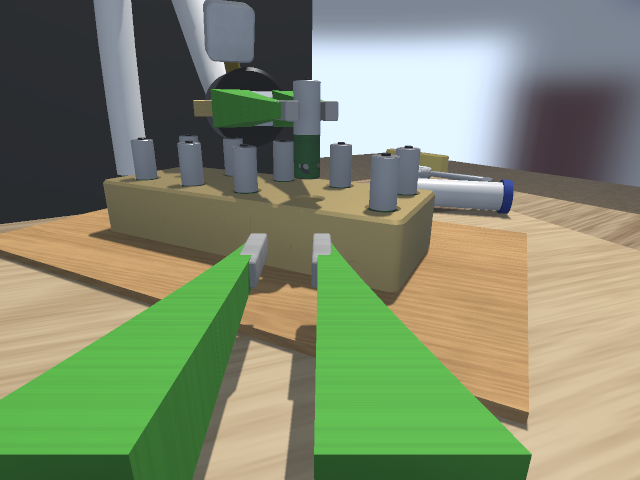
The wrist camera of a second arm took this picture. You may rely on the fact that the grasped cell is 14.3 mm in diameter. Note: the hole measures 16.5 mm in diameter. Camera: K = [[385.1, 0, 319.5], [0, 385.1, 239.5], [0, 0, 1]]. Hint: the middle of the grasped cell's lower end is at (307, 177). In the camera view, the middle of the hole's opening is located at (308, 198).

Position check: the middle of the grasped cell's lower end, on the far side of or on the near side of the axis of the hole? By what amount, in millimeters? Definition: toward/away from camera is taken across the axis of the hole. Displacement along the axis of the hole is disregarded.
Hard to tell from this view: probably between 9 mm to the near side and 2 mm to the far side. A closer look or another angle would help.
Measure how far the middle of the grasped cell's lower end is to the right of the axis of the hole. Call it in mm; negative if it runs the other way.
-1
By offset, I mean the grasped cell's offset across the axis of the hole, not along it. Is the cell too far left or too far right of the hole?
left
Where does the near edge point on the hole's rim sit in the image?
(308, 201)
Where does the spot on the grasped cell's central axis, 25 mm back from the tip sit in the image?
(307, 131)
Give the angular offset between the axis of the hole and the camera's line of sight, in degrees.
77°
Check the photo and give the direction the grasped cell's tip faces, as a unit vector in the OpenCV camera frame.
[-0.01, 0.94, 0.33]
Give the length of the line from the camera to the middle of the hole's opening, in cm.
22.1 cm
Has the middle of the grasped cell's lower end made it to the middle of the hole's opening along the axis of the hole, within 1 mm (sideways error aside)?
no
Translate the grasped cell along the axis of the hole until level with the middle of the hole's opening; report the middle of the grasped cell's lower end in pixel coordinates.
(307, 198)
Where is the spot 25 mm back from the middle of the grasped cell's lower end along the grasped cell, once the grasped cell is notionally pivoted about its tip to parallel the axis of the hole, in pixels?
(307, 131)
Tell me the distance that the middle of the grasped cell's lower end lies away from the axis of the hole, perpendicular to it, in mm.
1 mm
